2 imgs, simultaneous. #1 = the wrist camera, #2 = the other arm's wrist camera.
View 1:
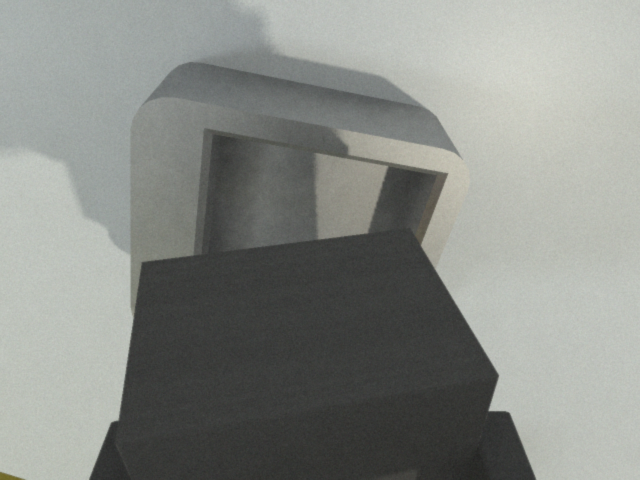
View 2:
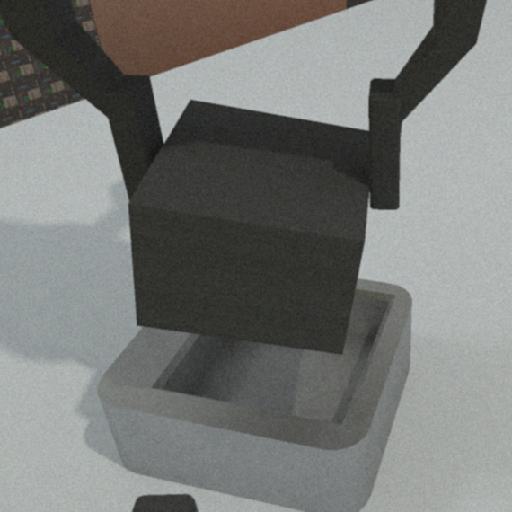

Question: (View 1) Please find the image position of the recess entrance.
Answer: (306, 252)

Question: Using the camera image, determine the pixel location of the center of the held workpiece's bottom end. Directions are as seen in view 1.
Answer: (287, 336)

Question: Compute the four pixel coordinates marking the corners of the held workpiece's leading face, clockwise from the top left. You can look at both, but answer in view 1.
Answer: (141, 260), (409, 226), (391, 390), (188, 426)

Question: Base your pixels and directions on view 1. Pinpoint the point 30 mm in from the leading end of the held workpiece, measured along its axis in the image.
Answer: (309, 448)

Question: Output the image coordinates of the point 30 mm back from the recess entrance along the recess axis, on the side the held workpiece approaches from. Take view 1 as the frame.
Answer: (305, 323)

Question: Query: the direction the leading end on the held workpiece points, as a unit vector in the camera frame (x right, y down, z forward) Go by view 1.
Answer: [-0.19, -0.57, 0.80]

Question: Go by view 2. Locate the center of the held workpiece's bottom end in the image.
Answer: (259, 275)

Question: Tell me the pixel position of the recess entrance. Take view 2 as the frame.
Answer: (284, 337)

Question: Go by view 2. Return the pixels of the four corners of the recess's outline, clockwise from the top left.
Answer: (239, 273), (389, 297), (341, 420), (160, 384)

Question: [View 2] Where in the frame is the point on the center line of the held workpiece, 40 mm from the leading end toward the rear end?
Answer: (268, 166)

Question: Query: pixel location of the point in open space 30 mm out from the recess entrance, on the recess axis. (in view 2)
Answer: (275, 267)

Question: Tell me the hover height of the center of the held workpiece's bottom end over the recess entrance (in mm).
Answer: 30 mm

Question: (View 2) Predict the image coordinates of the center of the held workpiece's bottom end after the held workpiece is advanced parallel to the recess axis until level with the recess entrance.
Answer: (268, 346)

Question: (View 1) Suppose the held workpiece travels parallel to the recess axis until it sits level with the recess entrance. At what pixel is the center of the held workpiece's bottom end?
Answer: (291, 264)

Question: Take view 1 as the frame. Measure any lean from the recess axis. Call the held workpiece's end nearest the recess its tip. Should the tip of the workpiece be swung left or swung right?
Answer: It should be swung right.

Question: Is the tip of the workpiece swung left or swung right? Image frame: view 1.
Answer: It's swung left.

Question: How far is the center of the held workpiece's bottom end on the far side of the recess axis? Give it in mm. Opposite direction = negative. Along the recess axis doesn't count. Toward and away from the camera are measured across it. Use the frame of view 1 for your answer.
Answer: 5

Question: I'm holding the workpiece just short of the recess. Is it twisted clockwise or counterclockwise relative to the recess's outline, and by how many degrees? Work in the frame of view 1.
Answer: Counterclockwise, 13 degrees.

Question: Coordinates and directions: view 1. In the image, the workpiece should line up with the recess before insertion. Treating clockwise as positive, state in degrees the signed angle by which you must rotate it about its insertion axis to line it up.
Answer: +13°

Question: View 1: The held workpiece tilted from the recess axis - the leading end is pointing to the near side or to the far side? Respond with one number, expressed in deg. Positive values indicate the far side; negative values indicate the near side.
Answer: -2

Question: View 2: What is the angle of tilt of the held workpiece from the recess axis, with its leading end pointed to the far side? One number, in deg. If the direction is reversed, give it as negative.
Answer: 5

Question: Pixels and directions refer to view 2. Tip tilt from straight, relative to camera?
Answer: 5° away from the camera.
